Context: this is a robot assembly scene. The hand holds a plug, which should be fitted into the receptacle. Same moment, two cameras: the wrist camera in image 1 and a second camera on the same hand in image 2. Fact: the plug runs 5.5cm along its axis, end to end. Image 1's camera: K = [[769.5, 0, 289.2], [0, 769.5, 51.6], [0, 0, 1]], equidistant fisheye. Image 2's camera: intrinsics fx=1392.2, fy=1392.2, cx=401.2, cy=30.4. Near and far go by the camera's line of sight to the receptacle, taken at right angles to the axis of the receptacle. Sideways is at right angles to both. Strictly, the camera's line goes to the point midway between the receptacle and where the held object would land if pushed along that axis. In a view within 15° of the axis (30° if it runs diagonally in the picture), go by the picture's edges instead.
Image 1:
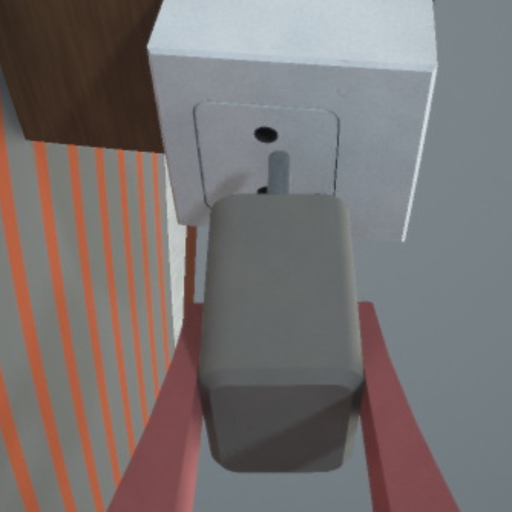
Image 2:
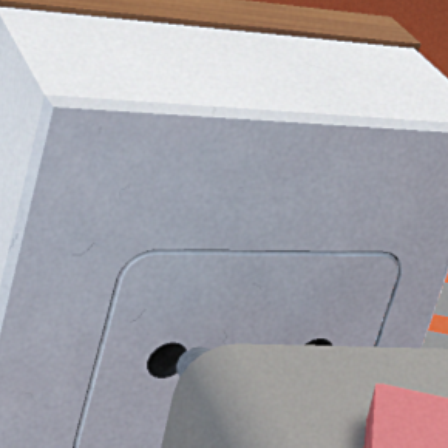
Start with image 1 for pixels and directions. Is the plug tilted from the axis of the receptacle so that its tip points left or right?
Left
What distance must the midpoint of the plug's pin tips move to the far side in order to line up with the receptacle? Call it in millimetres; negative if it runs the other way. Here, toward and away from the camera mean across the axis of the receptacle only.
0
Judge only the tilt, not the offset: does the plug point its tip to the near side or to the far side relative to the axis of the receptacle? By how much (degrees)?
6 degrees to the far side
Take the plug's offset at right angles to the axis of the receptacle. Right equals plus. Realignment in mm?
-3 mm
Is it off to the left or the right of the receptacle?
right
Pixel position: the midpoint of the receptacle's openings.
(267, 165)
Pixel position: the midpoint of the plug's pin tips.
(279, 190)
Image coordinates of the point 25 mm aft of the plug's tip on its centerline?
(280, 288)
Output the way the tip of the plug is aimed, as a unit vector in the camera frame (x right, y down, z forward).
[-0.01, -0.59, 0.81]
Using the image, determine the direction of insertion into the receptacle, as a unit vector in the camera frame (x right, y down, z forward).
[0.10, -0.66, 0.75]
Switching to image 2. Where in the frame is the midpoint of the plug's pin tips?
(274, 363)
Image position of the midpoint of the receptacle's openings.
(243, 357)
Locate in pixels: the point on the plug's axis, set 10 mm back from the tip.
(304, 410)
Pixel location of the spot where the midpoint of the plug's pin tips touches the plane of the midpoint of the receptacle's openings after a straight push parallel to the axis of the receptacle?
(256, 334)
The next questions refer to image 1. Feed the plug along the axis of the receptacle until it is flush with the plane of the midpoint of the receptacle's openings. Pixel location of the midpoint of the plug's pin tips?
(282, 168)
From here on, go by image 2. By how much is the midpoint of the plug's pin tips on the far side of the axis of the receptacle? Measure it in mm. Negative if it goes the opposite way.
-2
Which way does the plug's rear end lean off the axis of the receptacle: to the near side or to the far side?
Near side
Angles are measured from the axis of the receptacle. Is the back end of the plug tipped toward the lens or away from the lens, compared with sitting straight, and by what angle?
Toward the lens, 8°
